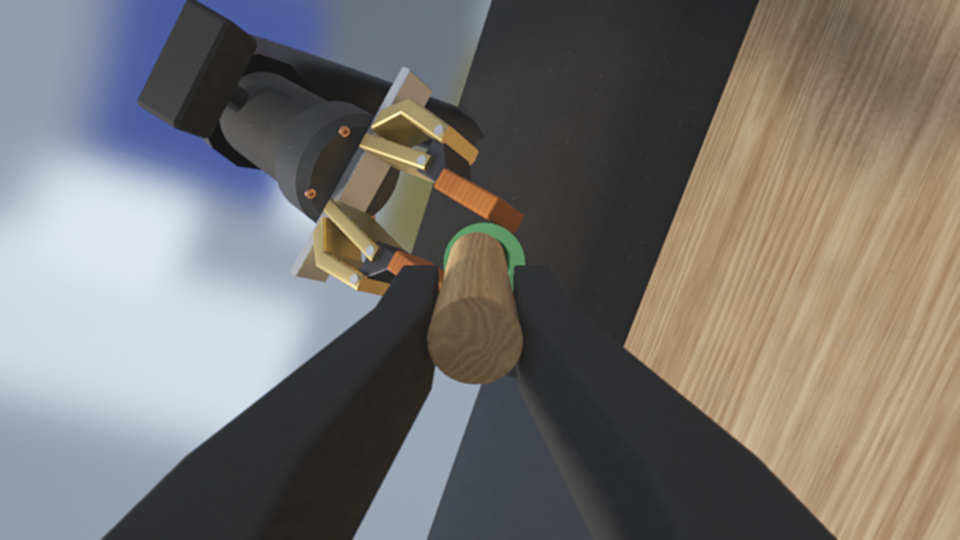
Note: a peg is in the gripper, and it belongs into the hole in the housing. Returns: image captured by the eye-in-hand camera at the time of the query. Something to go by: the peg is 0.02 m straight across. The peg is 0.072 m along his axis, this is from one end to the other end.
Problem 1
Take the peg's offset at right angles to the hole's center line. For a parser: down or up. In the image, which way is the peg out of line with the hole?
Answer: up

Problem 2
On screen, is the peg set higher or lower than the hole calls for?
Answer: higher

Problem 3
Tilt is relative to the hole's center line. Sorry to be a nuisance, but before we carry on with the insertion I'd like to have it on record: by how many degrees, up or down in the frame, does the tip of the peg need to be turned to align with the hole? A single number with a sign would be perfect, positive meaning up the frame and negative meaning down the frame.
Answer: -9.1°

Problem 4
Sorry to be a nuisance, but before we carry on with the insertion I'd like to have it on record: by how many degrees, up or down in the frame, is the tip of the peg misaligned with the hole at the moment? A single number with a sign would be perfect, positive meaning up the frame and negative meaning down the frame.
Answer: +9.1°

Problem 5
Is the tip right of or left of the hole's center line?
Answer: left
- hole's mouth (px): (484, 263)
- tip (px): (477, 259)
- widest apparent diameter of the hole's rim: 55 px
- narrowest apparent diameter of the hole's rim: 54 px
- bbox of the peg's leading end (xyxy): [449, 232, 504, 285]
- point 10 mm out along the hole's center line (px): (484, 266)
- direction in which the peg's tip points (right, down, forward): [0.00, -0.26, 0.96]

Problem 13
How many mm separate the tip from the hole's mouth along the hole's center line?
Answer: Hard to tell from nearly end-on: roughly 1 to 20 mm. A look from the side would settle it.
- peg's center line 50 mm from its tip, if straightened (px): (474, 275)
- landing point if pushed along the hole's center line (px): (477, 256)
